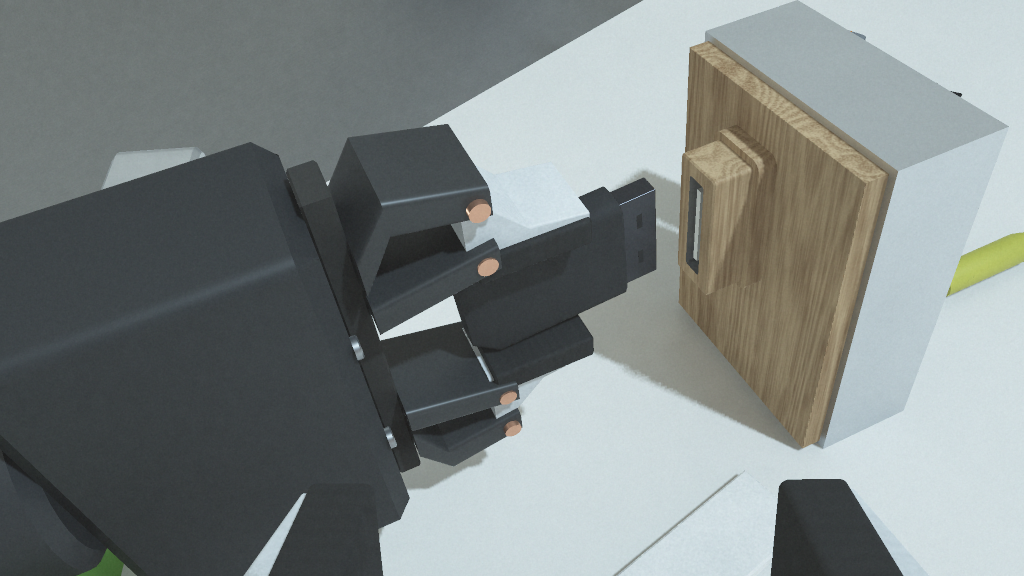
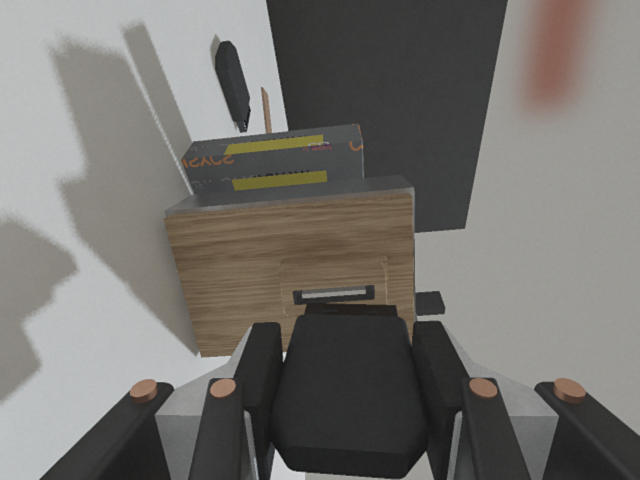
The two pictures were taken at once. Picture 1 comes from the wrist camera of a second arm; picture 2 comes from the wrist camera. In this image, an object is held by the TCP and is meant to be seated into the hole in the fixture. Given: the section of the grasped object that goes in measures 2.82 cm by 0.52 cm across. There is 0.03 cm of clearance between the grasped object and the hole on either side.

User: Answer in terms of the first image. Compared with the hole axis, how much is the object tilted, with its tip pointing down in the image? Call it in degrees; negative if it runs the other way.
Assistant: -3

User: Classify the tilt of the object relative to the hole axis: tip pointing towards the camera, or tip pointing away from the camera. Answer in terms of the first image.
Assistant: towards

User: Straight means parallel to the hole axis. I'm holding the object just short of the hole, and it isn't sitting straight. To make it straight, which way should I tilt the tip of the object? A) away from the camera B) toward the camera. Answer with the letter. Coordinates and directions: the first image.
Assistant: A

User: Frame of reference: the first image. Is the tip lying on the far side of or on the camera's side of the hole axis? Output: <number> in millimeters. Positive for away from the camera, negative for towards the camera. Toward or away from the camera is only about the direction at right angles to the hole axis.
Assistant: -3

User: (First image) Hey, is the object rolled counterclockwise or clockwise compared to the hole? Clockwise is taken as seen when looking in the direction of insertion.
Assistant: clockwise
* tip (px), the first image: [651, 225]
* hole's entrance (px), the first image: [694, 227]
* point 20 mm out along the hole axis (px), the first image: [623, 255]
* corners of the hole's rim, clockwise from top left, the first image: [690, 175], [703, 188], [698, 275], [685, 262]
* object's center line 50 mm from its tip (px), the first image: [463, 309]
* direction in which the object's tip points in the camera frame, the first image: [0.90, -0.41, 0.17]
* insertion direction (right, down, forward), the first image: [0.91, -0.36, 0.21]
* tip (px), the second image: [350, 310]
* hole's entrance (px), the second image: [333, 295]
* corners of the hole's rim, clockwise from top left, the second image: [292, 290], [374, 284], [375, 299], [294, 305]
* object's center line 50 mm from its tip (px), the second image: [345, 459]
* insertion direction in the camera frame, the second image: [0.04, -0.35, 0.94]
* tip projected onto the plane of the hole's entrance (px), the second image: [349, 292]
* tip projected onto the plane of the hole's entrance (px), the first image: [693, 208]
